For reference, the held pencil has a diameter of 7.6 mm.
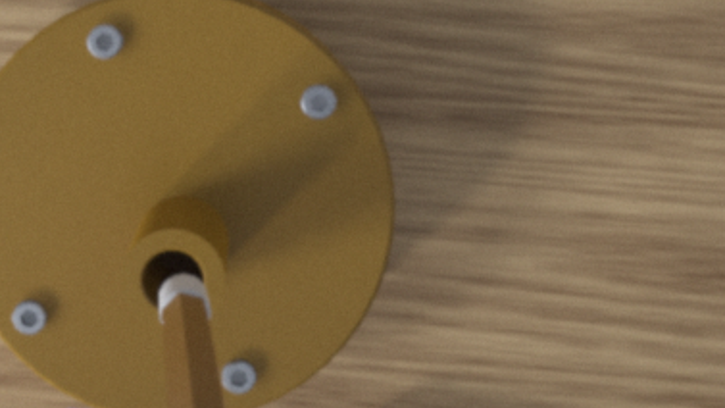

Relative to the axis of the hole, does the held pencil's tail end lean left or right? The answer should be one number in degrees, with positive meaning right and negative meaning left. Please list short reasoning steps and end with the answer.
Leading end at [183, 296]
30 mm back along its center line: [191, 357]
If it were straight, that would be at [171, 356]
The difference has a component of 20.0 px right
At about 7.47 px/mm, that's 20.0 / 7.47 = 2.7 mm
Its tail end leans asin(2.7 / 30) = 5° that way, so its leading end points left
So: 5

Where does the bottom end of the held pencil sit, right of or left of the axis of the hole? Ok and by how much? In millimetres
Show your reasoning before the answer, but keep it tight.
Leading end at [183, 296], hole at [173, 280]
Gap along the axis ≈ 10.4 mm
Pushed straight in, it lands at [186, 279]
Its miss has a component of 13.5 px right
Scale that way ≈ 6.04 px/mm
Offset = 13.5 / 6.04 = 2.2 mm
So: right, 2.2 mm

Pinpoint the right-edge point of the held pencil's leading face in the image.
[200, 296]

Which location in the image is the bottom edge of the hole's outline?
[173, 311]

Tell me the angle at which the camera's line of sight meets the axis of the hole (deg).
15°

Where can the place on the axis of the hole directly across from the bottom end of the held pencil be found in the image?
[168, 297]
